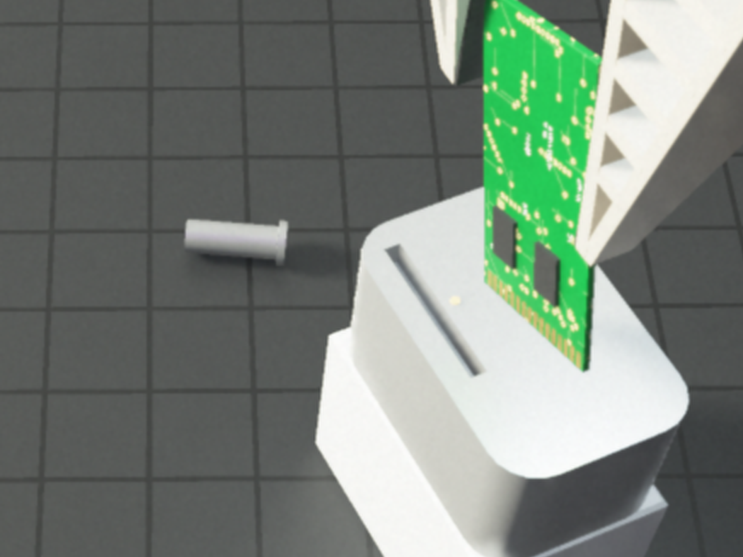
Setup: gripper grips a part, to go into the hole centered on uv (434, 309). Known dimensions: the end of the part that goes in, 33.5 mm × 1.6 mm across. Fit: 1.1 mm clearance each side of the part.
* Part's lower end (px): (535, 325)
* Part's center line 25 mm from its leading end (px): (538, 210)
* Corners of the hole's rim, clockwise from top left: (383, 249), (400, 243), (487, 371), (470, 378)
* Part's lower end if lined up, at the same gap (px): (445, 256)
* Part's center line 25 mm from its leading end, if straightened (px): (561, 236)
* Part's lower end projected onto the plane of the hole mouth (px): (520, 376)

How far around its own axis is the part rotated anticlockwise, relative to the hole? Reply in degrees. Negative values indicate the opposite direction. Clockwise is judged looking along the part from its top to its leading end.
0

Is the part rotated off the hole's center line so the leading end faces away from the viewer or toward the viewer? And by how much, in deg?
14° toward

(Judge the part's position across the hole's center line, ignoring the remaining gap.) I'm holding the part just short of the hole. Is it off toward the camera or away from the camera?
It's off toward the camera.

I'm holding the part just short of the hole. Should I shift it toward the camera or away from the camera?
I should shift it away from the camera.
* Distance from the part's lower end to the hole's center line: 23 mm
